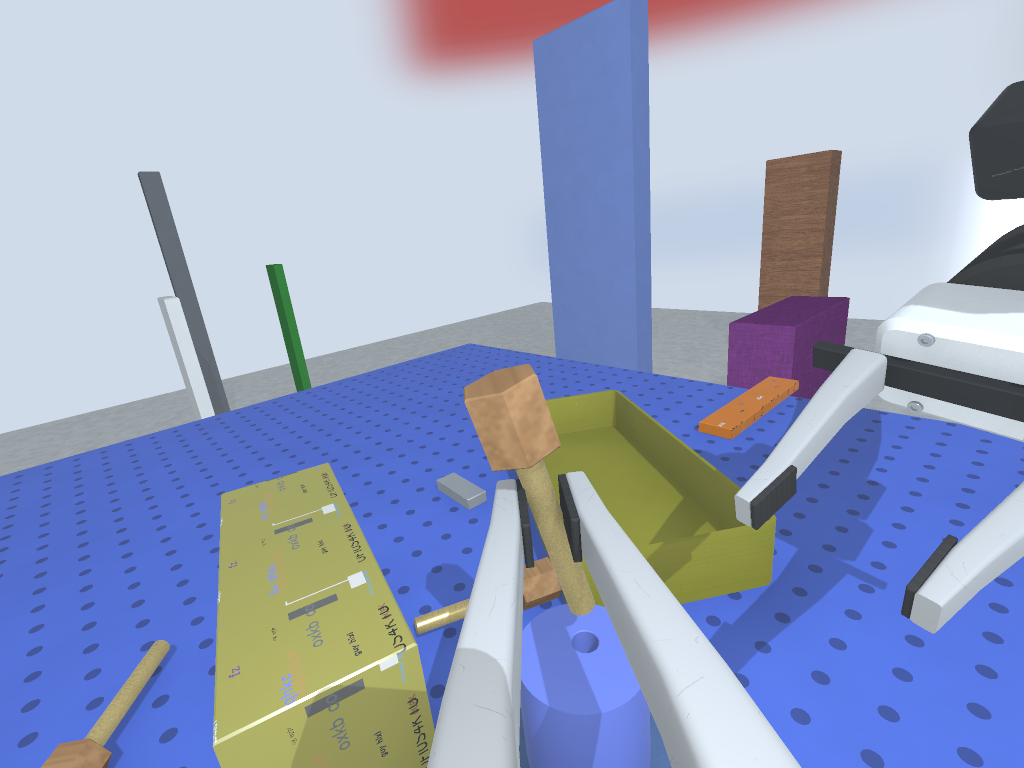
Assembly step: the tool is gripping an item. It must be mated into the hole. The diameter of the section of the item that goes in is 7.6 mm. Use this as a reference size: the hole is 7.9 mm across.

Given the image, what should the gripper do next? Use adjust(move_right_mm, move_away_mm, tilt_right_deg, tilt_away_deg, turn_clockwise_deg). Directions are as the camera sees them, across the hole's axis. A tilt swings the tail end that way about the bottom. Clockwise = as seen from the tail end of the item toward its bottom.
adjust(0.0, 0.0, 13, 2, 0)
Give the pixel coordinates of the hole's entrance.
(585, 641)
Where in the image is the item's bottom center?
(582, 607)
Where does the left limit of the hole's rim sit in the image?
(571, 641)
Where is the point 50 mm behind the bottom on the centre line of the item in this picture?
(527, 460)
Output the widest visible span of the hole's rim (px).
27 px
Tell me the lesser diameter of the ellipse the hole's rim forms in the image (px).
21 px
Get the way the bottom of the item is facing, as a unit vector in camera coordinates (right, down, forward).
[0.33, 0.90, 0.30]
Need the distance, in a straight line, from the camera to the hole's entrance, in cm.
16.4 cm
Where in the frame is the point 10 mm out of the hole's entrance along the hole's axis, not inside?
(583, 614)
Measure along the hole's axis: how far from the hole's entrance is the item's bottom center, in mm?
13 mm
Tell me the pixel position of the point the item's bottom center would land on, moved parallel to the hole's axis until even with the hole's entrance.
(585, 641)
